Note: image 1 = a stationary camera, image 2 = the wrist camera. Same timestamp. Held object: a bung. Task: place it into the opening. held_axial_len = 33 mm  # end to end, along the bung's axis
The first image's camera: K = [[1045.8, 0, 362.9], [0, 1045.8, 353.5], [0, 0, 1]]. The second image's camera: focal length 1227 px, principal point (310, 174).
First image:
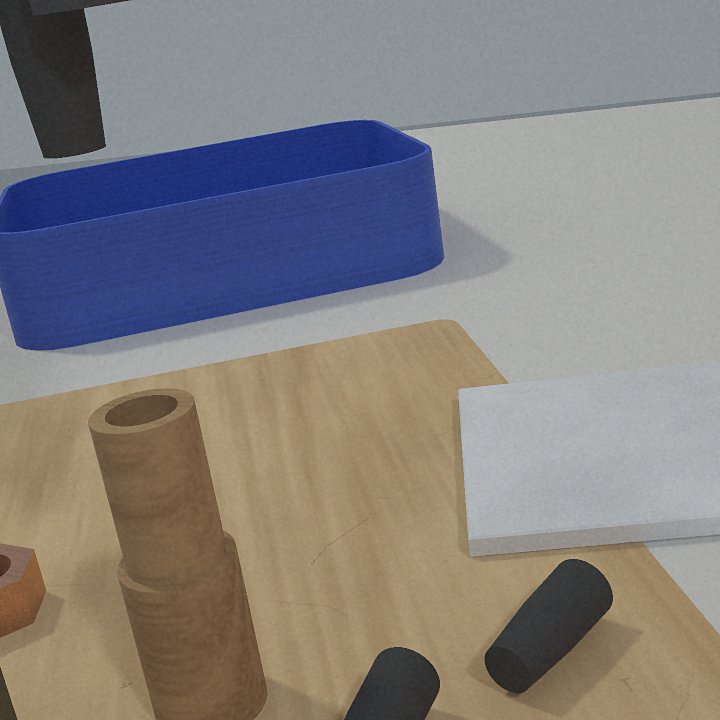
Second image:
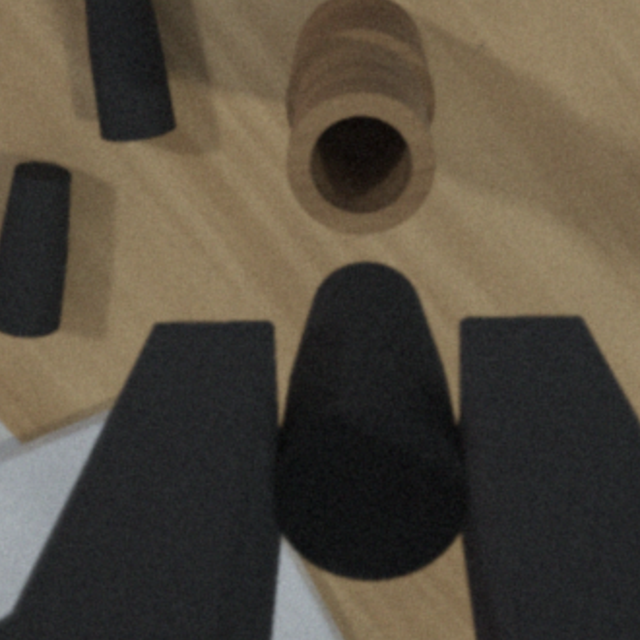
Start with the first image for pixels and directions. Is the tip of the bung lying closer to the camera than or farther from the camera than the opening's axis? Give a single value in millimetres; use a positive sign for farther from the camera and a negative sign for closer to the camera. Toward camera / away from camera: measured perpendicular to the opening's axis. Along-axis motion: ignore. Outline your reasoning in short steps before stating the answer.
The first image: tip at (74, 151), opening at (141, 410)
The second image: tip at (366, 312), opening at (360, 165)
Let g be the gap along the axis, d the offset away from the first image's camera, and s the offset to the right in the first image
s ≈ -0.8 mm
In the first image it looks 48.2 mm out along the axis: 0.93 g + 0.37 d = 48.2
In the second image it looks 0.3 mm across the axis (right is positive): 0.69 d - 0.73 s = 0.3
Solving: g = 52.0 mm, d = -0.4 mm
=> -0.4

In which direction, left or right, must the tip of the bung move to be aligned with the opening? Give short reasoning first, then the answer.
Tip at (74, 151), opening at (141, 410)
Gap along the axis ≈ 51.9 mm
Pushed straight in, it lands at (137, 411)
Its miss has a component of 4.0 px left
Scale that way ≈ 5.16 px/mm
Offset = 4.0 / 5.16 = 0.8 mm
=> right
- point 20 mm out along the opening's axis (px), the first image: (118, 315)
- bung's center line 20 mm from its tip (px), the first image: (47, 37)
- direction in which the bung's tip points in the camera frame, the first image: [0.14, 0.92, 0.36]
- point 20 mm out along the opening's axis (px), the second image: (361, 213)
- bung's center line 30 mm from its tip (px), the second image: (369, 473)
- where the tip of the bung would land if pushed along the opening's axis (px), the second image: (363, 160)
